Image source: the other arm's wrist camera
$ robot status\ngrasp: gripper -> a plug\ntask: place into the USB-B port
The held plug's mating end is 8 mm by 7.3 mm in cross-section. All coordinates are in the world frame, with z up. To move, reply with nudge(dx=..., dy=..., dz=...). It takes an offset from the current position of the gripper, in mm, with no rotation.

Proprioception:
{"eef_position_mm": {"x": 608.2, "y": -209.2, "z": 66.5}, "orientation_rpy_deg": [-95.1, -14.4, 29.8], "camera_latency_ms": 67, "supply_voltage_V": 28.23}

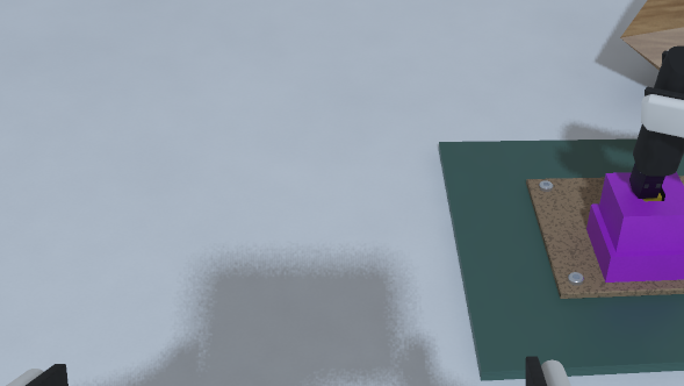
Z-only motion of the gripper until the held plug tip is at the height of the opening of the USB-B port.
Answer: nudge(dx=0.0, dy=0.0, dz=-1.0)
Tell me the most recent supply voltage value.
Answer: 28.23 V
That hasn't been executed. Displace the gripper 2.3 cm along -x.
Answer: nudge(dx=-23.0, dy=0.0, dz=0.0)
